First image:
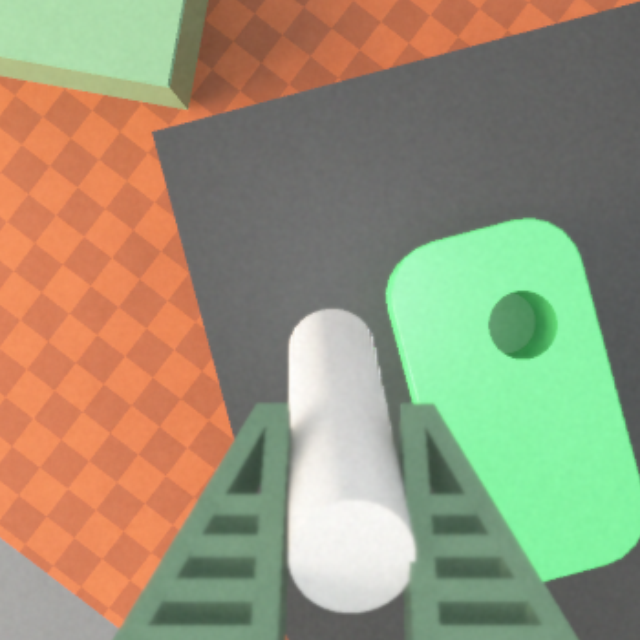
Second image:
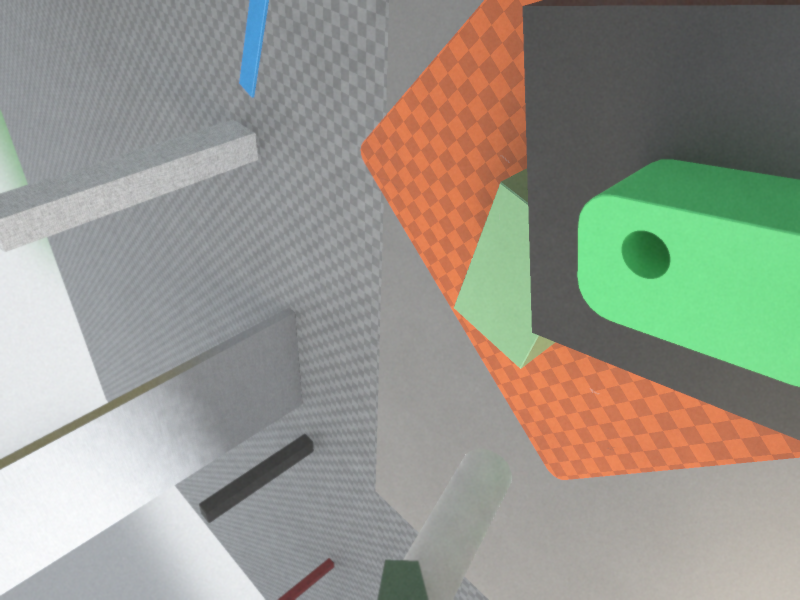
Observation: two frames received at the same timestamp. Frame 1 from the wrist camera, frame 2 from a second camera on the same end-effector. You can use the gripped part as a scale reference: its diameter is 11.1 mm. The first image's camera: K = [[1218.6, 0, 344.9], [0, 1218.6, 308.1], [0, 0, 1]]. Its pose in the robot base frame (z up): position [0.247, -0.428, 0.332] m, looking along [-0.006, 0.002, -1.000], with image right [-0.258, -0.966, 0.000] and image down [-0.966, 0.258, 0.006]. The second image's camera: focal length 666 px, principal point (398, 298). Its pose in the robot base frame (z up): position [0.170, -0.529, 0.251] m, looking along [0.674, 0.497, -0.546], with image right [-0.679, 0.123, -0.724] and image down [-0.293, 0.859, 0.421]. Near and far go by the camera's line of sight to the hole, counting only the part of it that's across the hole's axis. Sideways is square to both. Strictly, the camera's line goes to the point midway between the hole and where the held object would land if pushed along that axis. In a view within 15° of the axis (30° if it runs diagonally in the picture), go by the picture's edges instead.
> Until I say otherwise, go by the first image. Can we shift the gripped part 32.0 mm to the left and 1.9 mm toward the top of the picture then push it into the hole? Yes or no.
No. That move goes the wrong way. Swing the gripped part's tail end 3° to the left and 18° toward the top of the picture, pivoting on its leading end. Shift the gripped part 32.0 mm to the right and 1.9 mm toward the top of the picture. Then push it straight in.
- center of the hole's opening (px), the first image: (523, 325)
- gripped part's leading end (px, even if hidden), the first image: (331, 347)
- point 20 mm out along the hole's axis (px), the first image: (542, 327)
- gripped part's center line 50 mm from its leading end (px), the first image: (350, 534)
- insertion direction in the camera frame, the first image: [0.00, -0.01, 1.00]
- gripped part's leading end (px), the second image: (489, 466)
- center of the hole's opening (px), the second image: (645, 254)
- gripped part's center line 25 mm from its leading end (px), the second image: (438, 560)
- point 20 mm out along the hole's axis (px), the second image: (594, 292)
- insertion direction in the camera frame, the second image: [0.72, -0.42, 0.55]
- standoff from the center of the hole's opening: 48.8 mm
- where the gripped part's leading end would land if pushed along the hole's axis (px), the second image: (614, 359)
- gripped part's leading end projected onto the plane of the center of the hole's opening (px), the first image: (334, 336)
